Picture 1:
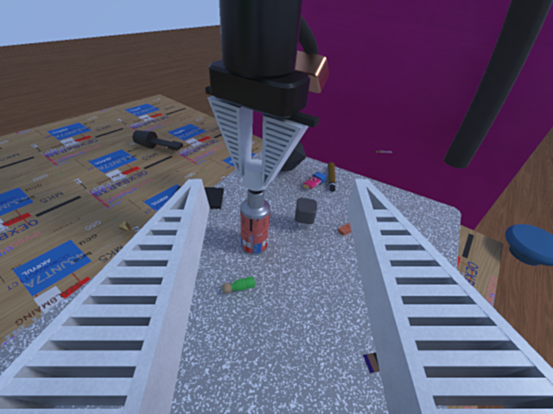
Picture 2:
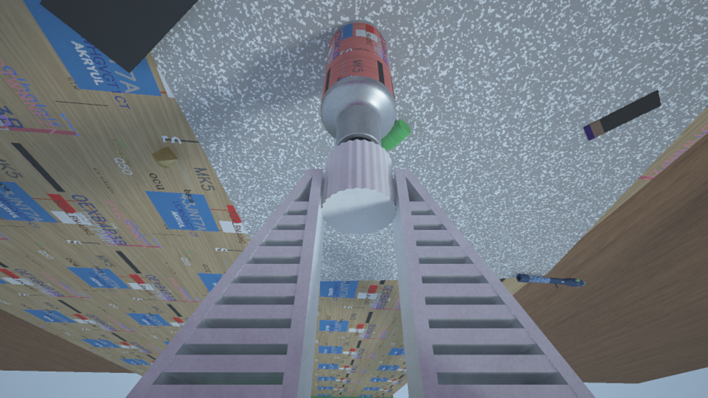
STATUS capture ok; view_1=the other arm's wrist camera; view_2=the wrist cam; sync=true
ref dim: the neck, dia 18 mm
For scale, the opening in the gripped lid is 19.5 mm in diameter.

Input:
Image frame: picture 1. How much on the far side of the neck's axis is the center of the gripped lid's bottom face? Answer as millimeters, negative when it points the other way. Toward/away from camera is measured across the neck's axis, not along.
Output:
0
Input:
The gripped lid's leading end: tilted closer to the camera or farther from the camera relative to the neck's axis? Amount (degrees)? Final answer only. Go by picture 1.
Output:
0.0°
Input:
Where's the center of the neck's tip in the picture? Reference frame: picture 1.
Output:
(255, 189)
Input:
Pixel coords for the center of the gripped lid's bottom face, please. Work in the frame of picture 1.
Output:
(256, 183)
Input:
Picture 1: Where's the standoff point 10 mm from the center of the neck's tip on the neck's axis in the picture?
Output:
(256, 182)
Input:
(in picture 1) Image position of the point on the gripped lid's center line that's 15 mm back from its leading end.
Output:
(256, 171)
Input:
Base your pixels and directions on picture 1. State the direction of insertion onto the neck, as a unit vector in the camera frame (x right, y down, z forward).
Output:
[-0.07, 0.76, 0.65]
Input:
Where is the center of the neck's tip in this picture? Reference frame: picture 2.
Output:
(358, 152)
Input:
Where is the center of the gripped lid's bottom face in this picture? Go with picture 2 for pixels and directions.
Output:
(358, 165)
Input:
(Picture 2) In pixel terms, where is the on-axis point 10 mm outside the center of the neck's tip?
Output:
(358, 170)
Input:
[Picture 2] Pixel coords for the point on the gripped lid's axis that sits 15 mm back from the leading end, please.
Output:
(358, 196)
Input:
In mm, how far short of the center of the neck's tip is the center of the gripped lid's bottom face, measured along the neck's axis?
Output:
8 mm
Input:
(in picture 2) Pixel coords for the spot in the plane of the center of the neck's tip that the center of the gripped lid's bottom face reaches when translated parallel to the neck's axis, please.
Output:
(358, 152)
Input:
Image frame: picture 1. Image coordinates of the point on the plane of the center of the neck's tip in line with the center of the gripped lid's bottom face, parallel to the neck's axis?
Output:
(255, 189)
